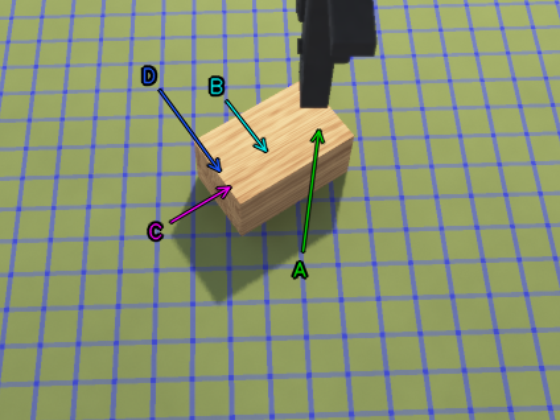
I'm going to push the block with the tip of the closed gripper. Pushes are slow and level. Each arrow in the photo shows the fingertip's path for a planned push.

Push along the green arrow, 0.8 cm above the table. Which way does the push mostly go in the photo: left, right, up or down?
up

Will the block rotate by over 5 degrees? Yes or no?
Yes
